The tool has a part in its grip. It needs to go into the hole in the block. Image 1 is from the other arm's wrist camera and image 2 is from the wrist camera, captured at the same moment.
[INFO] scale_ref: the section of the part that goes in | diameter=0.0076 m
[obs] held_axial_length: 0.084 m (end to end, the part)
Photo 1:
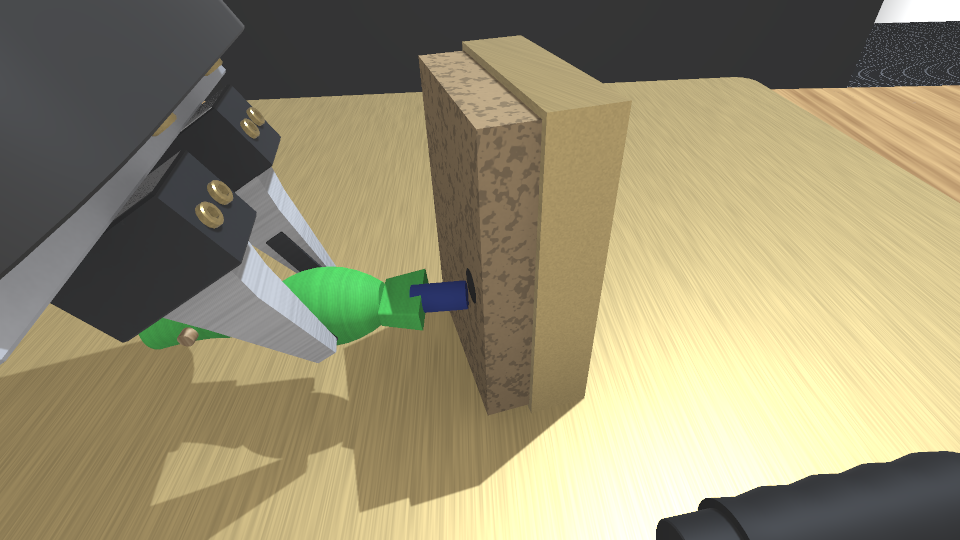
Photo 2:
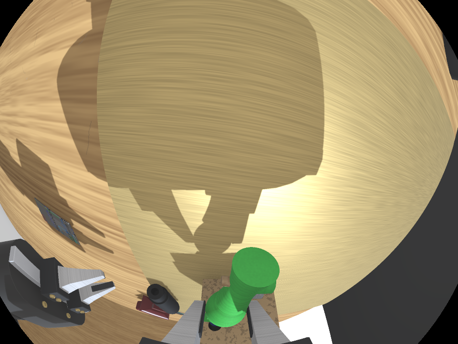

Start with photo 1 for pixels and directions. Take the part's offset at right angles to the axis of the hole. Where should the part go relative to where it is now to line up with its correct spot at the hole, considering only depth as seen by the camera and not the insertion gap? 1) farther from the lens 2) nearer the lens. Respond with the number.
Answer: 2
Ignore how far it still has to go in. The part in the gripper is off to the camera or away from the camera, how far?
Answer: Away from the camera, 1.9 mm.
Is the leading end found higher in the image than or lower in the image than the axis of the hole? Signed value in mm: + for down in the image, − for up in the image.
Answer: 2.0
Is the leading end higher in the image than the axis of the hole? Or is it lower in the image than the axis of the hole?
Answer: lower
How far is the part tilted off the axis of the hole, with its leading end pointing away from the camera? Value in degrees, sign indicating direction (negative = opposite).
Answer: -16
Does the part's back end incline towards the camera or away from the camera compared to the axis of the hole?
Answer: away
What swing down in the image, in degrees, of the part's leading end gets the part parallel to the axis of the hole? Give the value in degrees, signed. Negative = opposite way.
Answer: -7
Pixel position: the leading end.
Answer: (467, 294)
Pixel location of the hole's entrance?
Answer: (471, 285)
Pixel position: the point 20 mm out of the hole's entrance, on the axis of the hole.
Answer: (393, 302)
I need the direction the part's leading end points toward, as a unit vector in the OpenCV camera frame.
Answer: [0.99, -0.09, -0.07]
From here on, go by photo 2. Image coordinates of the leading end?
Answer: (214, 321)
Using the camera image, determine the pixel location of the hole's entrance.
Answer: (214, 325)
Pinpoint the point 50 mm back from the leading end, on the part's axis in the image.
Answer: (231, 301)
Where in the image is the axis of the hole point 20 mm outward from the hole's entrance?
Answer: (210, 321)
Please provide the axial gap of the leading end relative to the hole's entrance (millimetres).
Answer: 1.2 mm
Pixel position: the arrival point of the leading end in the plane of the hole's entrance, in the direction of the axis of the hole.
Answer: (215, 321)
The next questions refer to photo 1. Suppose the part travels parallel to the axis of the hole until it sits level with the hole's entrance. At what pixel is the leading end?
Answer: (471, 293)
